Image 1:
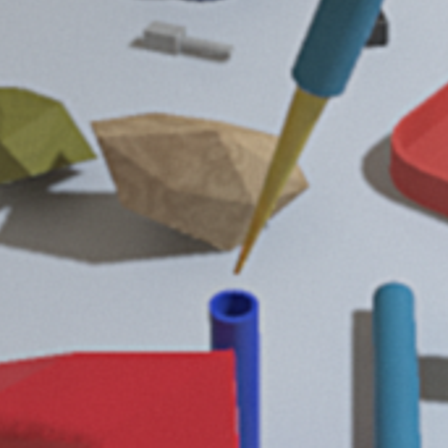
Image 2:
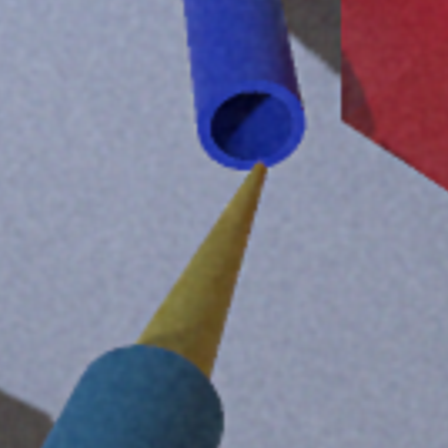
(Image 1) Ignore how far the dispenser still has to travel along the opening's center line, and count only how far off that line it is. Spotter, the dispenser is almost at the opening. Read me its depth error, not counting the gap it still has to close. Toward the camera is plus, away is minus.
+1 mm
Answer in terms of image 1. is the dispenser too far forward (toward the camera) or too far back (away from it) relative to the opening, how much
too far forward, 1 mm
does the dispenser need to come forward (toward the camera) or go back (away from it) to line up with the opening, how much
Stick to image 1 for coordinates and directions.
back, 1 mm
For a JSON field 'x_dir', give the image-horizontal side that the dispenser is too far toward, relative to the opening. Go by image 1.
right
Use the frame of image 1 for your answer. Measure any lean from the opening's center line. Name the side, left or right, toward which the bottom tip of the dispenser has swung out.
left
